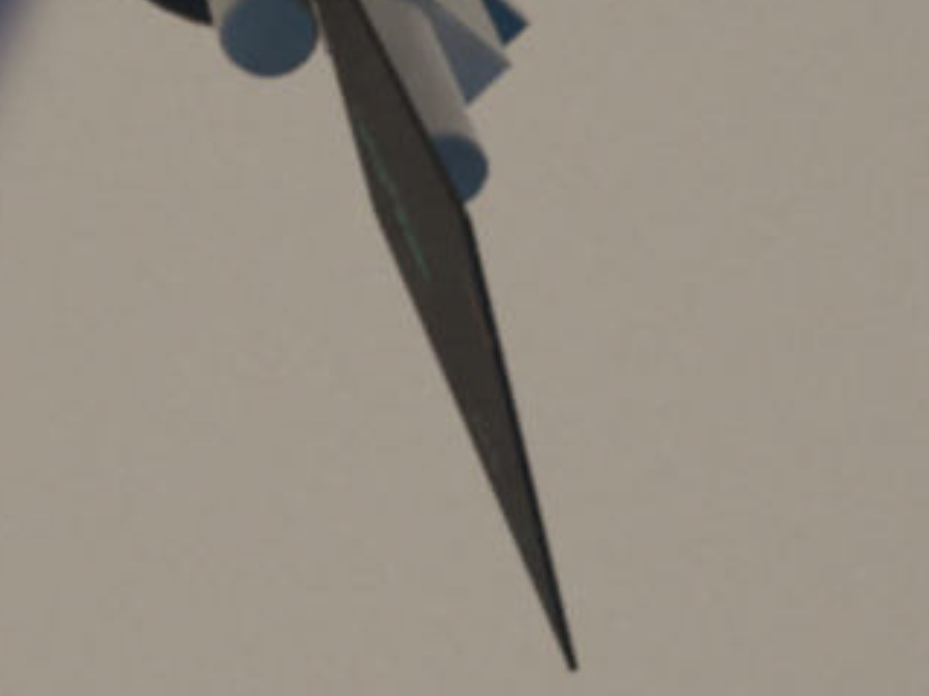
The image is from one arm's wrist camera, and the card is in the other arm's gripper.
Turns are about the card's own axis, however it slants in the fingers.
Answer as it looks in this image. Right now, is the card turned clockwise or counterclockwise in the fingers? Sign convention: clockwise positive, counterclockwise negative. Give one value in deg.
+32
